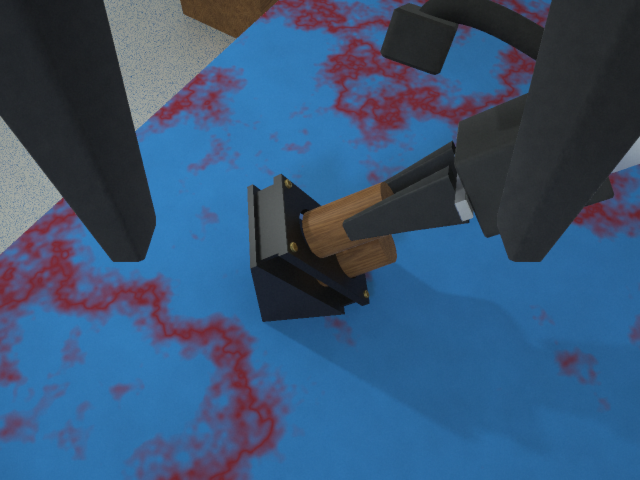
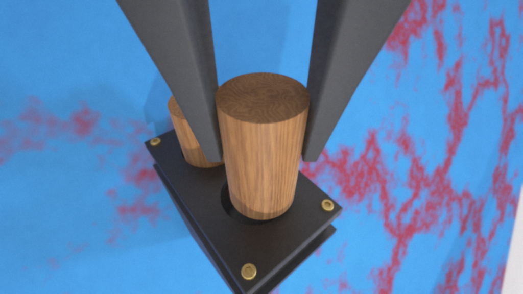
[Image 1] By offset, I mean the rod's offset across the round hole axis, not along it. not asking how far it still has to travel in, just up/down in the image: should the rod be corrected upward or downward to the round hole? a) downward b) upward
b

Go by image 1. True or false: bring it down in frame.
False

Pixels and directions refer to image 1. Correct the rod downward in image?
No

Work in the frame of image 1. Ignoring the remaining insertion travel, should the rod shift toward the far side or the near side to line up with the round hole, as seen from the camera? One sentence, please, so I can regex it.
It should shift toward the far side.
